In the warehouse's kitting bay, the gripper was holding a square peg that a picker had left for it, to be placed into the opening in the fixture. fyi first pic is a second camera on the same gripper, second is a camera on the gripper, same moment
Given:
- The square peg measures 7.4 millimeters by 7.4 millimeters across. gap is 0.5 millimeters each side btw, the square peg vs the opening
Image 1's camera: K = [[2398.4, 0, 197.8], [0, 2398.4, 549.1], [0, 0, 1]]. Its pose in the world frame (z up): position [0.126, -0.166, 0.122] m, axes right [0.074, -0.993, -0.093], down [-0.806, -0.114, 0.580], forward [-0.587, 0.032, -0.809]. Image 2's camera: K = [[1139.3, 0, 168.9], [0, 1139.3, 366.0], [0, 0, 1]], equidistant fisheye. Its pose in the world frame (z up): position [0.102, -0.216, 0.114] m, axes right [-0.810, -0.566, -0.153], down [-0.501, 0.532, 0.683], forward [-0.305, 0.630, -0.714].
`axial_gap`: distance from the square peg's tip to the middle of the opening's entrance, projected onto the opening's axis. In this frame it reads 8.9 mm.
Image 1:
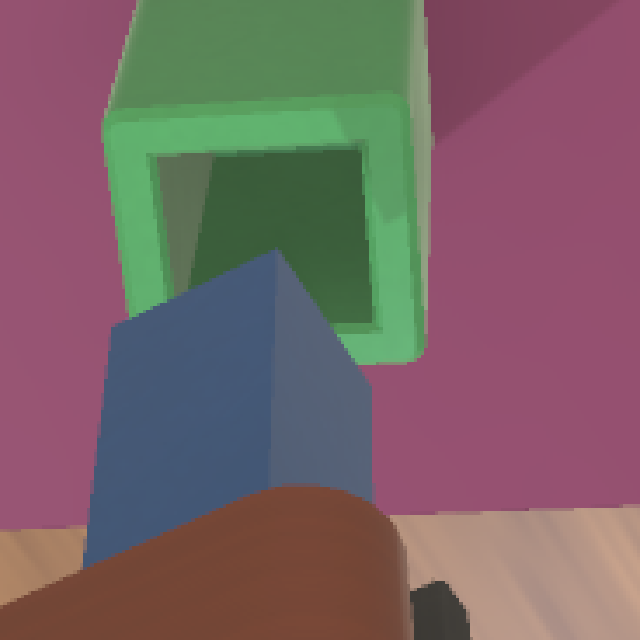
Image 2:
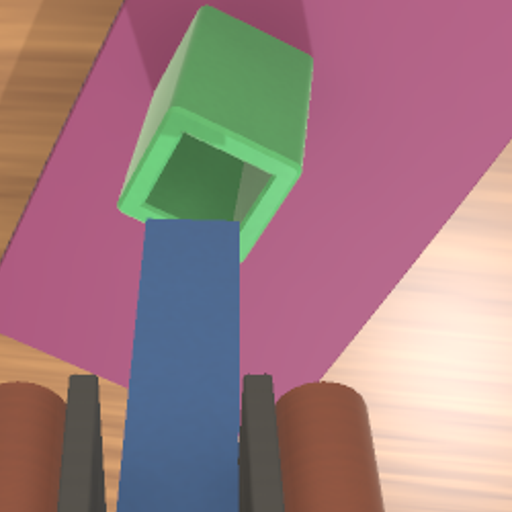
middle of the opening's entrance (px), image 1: [266, 244]
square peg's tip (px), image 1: [242, 356]
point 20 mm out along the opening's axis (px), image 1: [226, 514]
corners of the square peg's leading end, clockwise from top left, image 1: [111, 326], [277, 248], [371, 385], [209, 456]
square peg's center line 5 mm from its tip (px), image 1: [238, 435]
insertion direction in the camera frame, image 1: [0.09, -0.58, 0.81]
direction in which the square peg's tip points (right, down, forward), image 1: [0.04, -0.66, 0.75]
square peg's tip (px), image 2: [192, 256]
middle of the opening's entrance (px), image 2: [206, 190]
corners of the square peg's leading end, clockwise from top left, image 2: [146, 218], [239, 221], [236, 292], [147, 289]
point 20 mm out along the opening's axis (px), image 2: [172, 344]
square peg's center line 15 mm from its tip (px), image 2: [185, 386]
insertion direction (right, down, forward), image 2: [0.15, -0.68, 0.71]
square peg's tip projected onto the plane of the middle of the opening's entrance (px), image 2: [206, 194]
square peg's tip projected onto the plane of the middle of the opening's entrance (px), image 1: [258, 247]
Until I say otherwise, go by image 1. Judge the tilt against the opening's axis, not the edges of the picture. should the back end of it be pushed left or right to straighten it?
left
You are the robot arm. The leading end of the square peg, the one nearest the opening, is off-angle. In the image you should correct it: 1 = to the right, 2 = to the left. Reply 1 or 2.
1
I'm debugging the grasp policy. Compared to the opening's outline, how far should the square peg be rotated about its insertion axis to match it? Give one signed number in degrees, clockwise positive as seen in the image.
24°
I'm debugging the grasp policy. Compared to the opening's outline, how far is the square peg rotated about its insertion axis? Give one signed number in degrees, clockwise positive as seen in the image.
-24°
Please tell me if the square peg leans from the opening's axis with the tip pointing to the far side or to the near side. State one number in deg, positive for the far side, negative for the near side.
-5
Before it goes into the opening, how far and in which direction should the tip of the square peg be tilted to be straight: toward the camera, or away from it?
5° away from the camera
